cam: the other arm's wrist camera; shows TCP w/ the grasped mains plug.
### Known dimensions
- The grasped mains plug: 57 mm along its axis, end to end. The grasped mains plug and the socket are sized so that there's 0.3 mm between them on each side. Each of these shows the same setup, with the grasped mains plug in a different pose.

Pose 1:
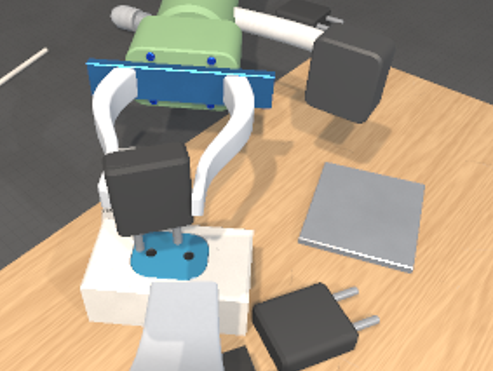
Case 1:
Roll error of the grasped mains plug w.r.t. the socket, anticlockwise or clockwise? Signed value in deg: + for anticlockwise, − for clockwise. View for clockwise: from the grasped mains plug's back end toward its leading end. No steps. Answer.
19

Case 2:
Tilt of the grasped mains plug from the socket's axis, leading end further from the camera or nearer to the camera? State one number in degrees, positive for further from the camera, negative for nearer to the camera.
0

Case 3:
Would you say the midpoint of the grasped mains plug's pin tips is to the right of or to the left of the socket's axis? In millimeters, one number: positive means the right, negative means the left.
-5.0

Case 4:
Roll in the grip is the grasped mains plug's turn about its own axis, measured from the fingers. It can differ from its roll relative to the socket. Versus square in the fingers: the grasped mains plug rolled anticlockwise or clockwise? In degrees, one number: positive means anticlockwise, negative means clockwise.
19
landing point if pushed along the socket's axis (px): (159, 253)
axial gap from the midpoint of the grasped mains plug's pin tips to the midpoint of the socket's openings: 5.8 mm

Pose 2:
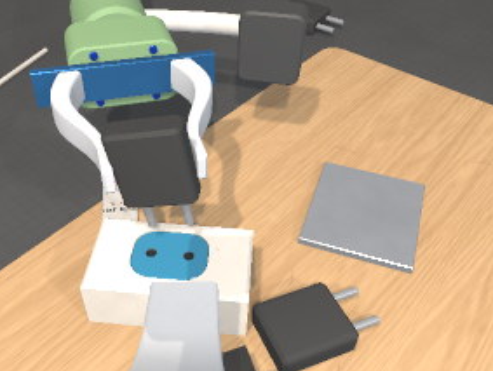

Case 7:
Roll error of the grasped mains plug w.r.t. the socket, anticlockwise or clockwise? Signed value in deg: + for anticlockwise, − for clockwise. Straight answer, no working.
0

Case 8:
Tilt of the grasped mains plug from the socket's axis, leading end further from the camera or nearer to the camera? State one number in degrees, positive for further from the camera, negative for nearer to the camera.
-7

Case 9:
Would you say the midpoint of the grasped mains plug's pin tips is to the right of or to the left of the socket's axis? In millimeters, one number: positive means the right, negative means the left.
1.9

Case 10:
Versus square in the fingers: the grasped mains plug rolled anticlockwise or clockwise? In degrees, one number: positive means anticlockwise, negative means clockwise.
-21
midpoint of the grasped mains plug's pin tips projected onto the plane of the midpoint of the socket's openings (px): (172, 241)
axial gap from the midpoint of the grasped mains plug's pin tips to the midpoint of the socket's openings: 12.7 mm

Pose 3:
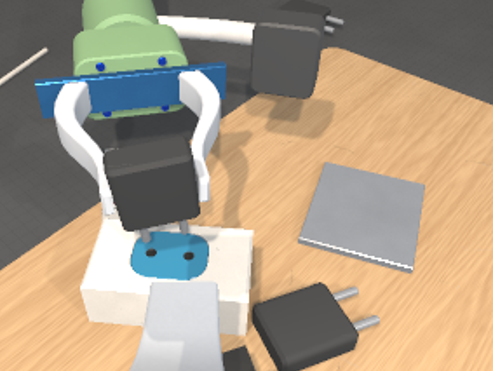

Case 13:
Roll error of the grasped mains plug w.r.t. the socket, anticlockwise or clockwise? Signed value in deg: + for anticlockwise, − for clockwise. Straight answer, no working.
18

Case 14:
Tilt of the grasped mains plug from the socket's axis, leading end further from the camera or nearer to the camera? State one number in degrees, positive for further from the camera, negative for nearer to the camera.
6

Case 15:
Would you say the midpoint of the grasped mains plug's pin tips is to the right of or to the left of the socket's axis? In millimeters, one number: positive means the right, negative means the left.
-1.4

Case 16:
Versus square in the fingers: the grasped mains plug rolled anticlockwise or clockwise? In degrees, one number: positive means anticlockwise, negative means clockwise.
0
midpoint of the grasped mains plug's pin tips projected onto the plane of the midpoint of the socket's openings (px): (167, 251)
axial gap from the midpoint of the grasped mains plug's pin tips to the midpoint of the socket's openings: 12.0 mm

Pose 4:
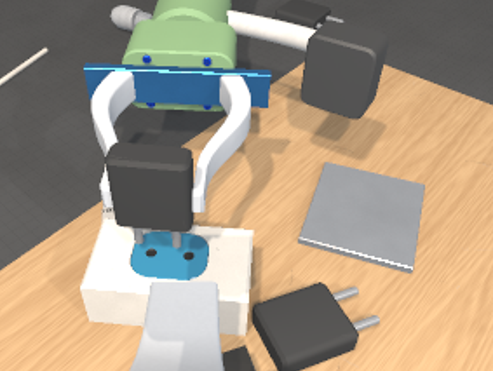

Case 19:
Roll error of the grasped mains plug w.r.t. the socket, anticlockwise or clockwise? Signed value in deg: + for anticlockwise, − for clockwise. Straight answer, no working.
-1

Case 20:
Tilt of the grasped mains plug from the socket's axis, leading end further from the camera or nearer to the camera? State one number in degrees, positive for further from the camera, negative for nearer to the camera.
0

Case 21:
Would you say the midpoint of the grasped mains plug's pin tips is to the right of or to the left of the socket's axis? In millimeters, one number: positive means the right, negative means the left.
-5.5

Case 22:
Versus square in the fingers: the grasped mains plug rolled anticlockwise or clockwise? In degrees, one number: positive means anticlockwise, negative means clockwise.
-3
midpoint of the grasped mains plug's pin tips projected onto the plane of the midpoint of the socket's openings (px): (158, 251)
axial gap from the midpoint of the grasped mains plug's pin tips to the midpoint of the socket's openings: 5.9 mm

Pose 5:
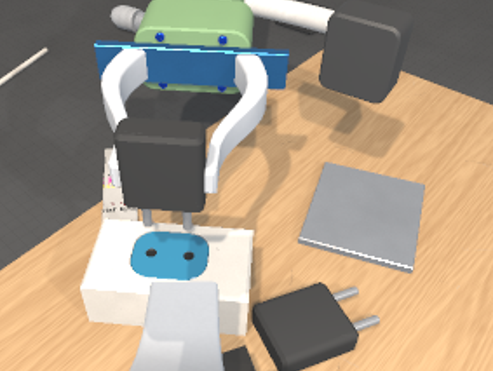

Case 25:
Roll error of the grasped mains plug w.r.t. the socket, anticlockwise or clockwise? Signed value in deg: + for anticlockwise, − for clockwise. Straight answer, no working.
0

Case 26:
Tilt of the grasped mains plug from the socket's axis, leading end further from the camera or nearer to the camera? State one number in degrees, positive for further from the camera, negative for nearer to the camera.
0

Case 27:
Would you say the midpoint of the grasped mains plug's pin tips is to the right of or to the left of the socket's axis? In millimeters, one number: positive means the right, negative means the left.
0.0

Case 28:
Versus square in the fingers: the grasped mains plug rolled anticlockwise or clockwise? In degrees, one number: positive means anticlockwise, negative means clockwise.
0
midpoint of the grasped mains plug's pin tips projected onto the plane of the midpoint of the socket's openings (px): (170, 254)
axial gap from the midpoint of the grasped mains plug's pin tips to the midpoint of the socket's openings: 20.4 mm

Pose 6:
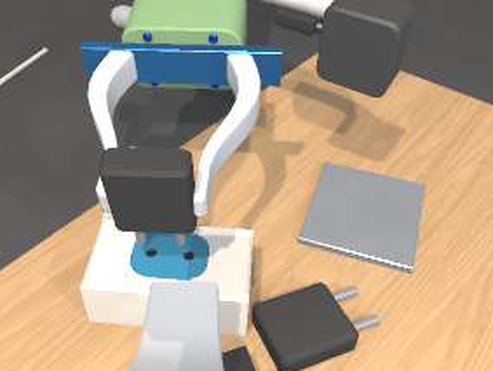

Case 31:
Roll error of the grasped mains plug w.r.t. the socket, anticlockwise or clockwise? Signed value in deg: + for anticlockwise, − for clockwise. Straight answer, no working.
1

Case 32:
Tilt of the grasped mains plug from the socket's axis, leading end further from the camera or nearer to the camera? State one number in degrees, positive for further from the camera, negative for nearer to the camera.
7

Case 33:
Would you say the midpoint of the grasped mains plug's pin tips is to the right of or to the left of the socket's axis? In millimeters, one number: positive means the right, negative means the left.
-3.6

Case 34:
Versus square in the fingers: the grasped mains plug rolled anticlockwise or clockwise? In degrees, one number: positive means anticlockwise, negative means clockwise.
1
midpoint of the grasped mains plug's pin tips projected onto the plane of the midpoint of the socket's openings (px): (163, 262)
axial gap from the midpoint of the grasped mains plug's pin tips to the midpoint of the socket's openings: 15.2 mm

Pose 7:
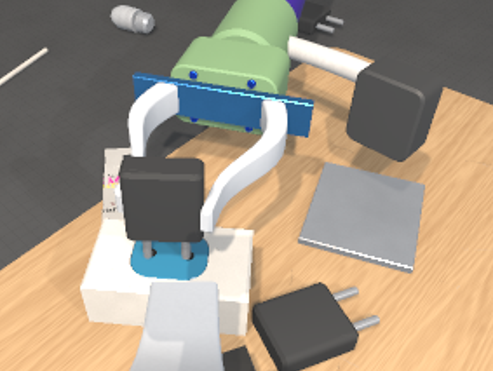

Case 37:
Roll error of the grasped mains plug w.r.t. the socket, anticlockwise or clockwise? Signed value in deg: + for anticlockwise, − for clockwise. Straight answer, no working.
4

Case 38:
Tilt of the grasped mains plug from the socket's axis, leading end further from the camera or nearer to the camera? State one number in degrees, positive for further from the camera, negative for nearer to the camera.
-2

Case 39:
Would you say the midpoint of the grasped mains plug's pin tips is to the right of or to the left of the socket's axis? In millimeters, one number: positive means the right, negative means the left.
-1.6

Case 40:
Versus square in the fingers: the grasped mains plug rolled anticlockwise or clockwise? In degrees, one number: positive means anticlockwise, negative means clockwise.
15
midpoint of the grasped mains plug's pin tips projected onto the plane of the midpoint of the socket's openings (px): (167, 256)
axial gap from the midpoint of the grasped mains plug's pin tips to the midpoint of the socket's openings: 0.4 mm

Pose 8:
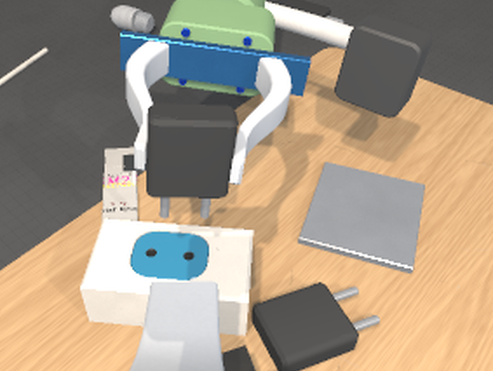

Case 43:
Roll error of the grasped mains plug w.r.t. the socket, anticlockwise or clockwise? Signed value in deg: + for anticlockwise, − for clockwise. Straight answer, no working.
11

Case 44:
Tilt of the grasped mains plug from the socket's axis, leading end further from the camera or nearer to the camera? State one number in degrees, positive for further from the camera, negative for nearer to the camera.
-2

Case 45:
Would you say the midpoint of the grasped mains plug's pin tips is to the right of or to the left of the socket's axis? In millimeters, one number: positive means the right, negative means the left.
8.2

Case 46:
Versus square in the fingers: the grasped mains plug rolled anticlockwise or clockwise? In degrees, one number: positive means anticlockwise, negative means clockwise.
12
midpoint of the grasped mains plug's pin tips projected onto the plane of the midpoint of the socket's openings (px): (186, 249)
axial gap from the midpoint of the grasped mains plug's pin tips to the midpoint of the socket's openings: 24.4 mm
